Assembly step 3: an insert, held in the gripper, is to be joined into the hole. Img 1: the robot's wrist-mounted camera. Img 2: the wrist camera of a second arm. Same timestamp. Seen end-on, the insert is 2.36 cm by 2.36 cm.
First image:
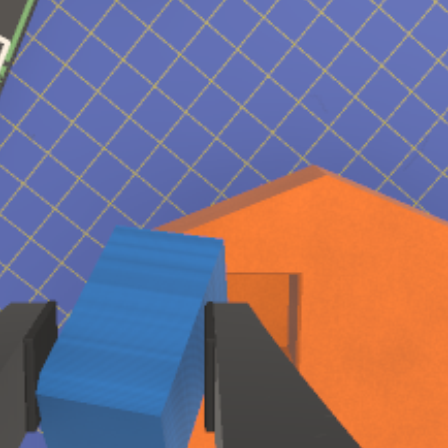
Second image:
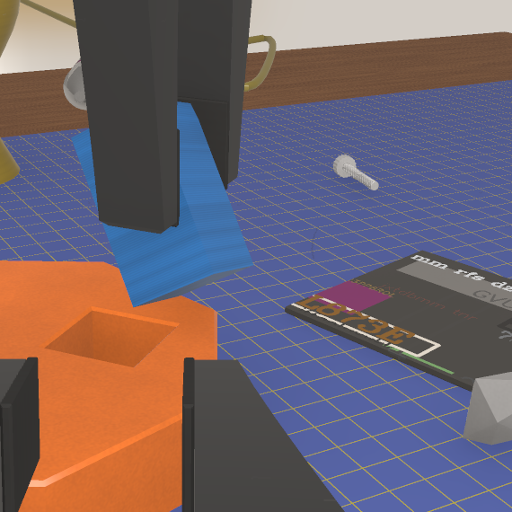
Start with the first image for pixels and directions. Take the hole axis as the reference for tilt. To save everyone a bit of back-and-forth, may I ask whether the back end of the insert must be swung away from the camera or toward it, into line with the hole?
Toward

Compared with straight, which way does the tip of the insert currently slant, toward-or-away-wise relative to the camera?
Toward the camera

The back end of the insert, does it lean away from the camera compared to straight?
Yes

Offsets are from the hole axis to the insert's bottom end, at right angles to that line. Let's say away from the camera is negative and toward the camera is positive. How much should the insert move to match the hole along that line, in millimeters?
-16 mm

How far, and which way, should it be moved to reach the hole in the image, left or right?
16 mm right

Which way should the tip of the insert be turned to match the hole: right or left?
Left

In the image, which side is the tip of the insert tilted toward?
Right

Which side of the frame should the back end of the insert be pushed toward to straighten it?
Right
